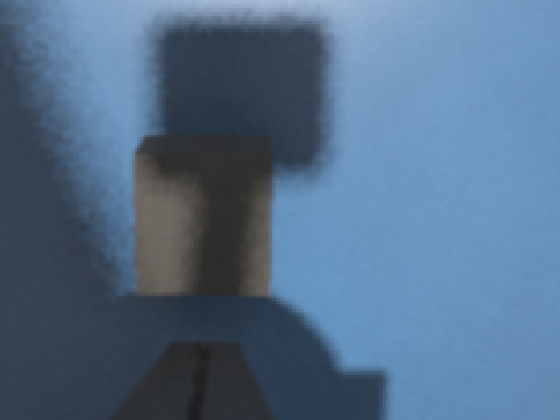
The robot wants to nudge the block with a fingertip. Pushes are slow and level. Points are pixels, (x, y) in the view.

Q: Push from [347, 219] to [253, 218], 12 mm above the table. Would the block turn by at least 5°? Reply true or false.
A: false

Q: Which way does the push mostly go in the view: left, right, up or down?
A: left
